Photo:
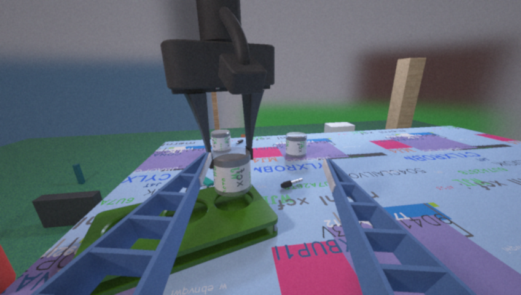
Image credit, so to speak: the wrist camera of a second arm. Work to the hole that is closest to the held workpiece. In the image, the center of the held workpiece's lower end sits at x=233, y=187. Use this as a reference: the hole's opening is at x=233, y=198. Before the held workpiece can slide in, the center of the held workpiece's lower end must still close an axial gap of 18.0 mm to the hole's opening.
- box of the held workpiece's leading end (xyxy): [216, 179, 250, 196]
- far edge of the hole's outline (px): x=232, y=188
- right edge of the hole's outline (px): x=252, y=196
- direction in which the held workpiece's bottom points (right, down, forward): [0.02, 0.95, 0.33]
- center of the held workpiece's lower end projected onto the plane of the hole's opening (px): x=234, y=197

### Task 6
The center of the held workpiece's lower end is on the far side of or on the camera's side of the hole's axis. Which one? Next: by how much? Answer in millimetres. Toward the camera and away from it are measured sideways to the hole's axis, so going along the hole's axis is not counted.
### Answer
Hard to tell from this view: probably between 1 mm to the camera's side and 12 mm to the far side. I'd look again from closer, or from another side.
